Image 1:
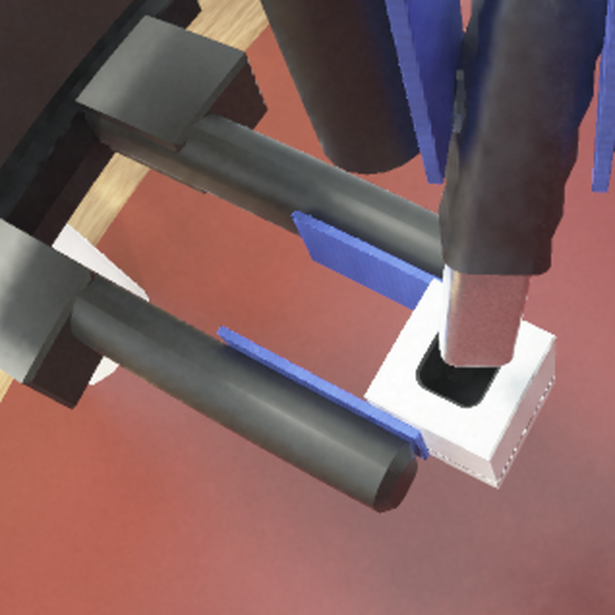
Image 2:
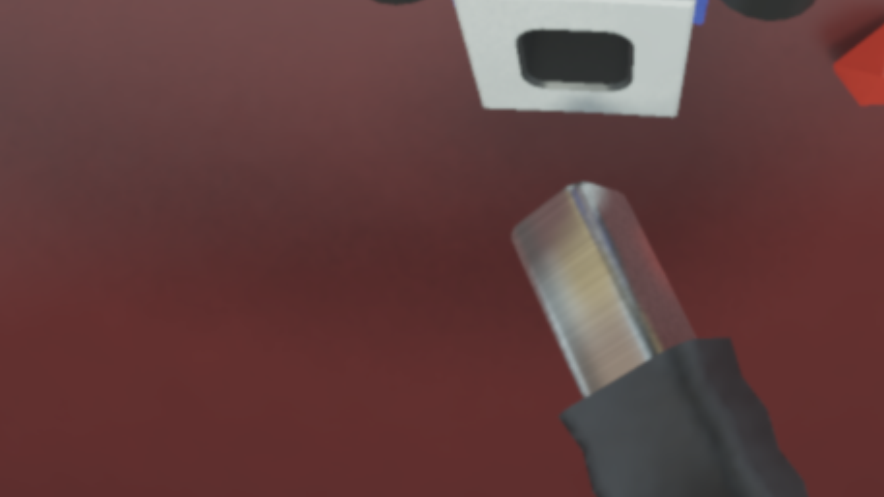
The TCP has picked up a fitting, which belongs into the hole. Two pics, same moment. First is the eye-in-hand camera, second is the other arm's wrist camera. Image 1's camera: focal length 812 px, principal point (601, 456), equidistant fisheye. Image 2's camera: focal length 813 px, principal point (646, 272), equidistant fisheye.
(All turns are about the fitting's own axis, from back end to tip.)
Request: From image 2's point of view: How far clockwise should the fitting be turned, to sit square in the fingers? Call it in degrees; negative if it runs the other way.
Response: 13
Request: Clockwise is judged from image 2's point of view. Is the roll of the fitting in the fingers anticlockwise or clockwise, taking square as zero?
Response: Anticlockwise
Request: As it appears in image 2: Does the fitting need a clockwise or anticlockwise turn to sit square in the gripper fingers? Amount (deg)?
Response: 13° clockwise
